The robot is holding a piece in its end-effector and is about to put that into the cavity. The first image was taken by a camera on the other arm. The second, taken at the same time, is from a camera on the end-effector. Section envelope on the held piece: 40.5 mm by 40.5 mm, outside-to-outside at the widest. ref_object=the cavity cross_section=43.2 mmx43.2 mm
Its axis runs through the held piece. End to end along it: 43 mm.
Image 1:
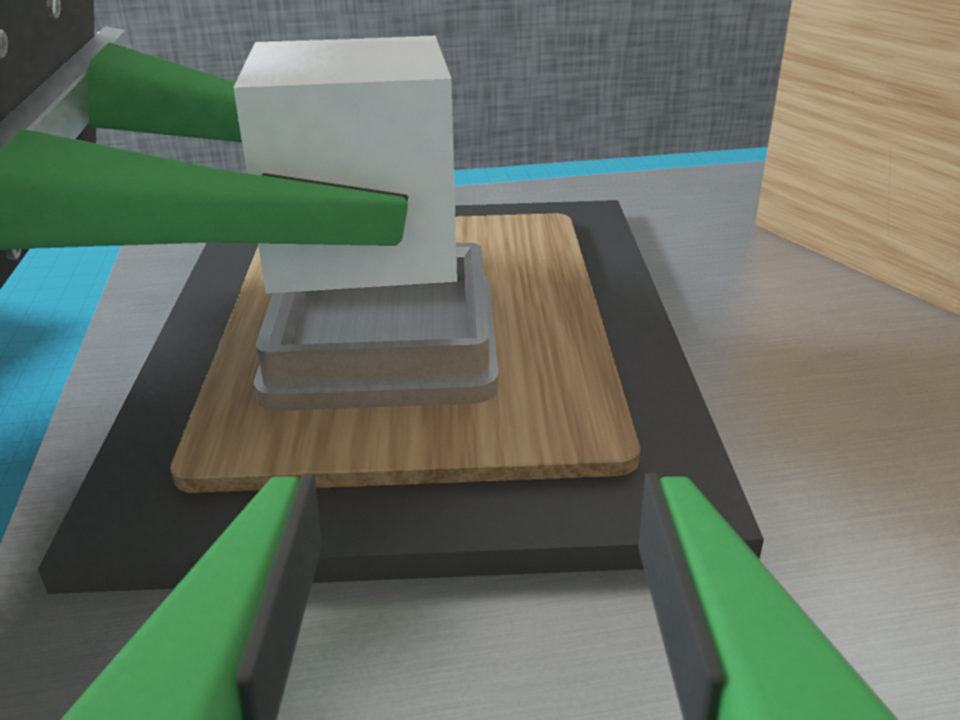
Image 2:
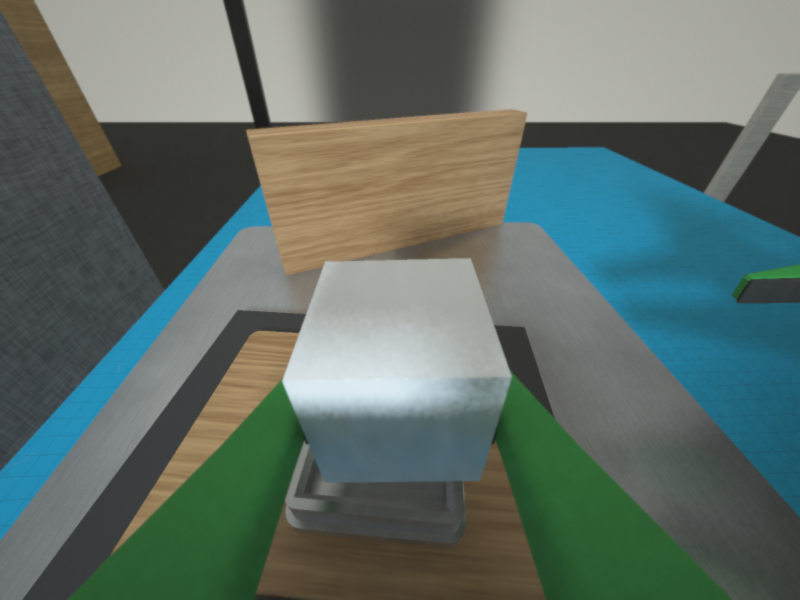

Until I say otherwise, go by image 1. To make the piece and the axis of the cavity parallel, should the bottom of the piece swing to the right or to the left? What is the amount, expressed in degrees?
Right, 1 degree

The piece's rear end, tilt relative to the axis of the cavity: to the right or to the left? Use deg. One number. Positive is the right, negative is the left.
1

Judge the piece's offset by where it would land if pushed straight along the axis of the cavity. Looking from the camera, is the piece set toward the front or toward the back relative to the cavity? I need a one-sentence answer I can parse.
It is set toward the front.

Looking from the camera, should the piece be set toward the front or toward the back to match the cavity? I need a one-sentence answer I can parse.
It should be set toward the back.

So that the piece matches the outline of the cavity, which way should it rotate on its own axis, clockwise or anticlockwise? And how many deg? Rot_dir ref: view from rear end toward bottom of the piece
Clockwise, 5 degrees

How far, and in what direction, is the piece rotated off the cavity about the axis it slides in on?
5 degrees counterclockwise

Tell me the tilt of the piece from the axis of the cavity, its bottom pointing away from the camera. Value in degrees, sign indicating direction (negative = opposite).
-2

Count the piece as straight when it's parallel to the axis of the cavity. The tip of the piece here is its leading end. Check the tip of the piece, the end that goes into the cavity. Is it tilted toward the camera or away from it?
Toward the camera

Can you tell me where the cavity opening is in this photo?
[378, 291]

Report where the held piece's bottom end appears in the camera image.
[361, 248]

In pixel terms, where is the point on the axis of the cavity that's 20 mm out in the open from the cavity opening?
[371, 216]

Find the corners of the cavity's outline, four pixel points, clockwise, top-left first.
[303, 255], [463, 250], [467, 333], [277, 340]

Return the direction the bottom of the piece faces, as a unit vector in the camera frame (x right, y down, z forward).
[0.01, 0.86, 0.52]

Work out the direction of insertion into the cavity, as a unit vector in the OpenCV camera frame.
[0.02, 0.84, 0.55]

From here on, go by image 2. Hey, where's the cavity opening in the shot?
[382, 428]

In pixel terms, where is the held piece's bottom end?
[401, 412]

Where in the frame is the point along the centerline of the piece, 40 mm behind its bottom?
[397, 315]

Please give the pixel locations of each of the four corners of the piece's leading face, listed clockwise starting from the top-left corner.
[345, 362], [457, 360], [479, 480], [324, 482]

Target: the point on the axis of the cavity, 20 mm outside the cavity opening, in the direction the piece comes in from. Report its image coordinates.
[381, 394]

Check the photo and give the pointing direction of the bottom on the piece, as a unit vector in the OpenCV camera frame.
[0.03, 0.79, 0.62]

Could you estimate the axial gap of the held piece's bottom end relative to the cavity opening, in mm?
15 mm

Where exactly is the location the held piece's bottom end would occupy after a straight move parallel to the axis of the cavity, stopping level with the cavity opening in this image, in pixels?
[401, 436]

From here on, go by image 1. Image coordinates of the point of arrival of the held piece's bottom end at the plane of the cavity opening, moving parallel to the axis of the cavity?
[367, 304]
